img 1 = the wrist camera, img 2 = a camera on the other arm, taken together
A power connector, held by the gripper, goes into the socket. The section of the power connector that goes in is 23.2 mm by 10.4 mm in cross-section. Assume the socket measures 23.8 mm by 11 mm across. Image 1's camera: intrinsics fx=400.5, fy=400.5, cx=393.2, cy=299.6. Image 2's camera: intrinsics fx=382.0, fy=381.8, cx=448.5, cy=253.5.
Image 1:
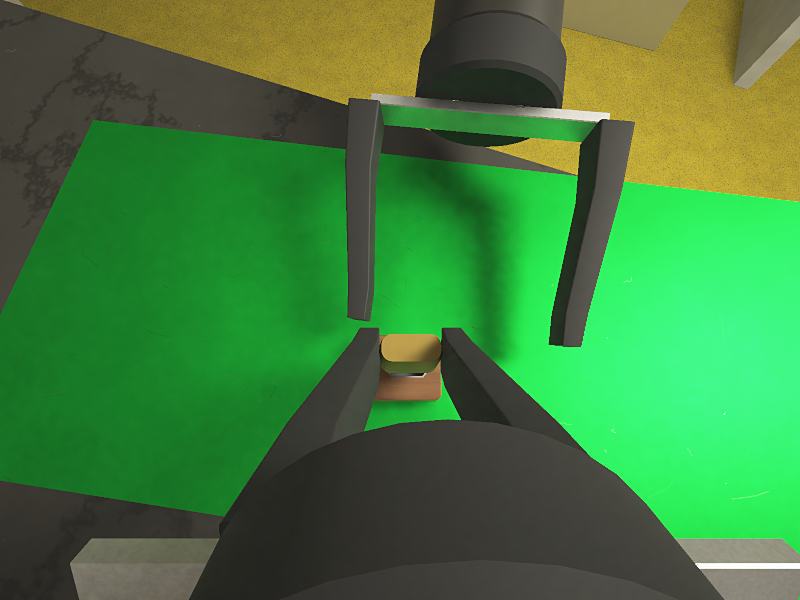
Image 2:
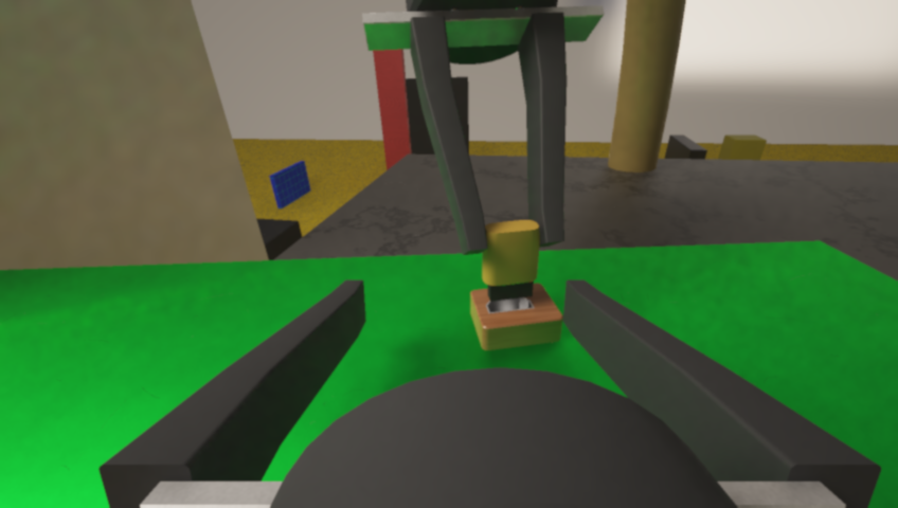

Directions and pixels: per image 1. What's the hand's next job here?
It's lined up and straight, so slide it straight in.
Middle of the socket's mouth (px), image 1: x=407, y=365
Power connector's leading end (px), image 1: x=408, y=363
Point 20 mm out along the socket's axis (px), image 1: x=408, y=359
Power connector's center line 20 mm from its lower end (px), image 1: x=409, y=356
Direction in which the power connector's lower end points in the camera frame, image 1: [0.00, 0.33, 0.95]
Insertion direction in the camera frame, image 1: [0.00, 0.32, 0.95]
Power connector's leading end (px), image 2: x=508, y=293
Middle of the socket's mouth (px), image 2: x=508, y=304
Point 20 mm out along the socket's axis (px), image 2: x=510, y=273
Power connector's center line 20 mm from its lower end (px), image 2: x=510, y=262
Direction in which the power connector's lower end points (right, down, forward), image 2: [0.04, 0.88, 0.47]
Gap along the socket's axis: 7 mm
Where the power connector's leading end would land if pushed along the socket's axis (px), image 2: x=508, y=304
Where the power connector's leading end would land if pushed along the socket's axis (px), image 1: x=407, y=365
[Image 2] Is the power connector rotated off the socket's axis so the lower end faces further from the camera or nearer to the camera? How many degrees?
0 degrees
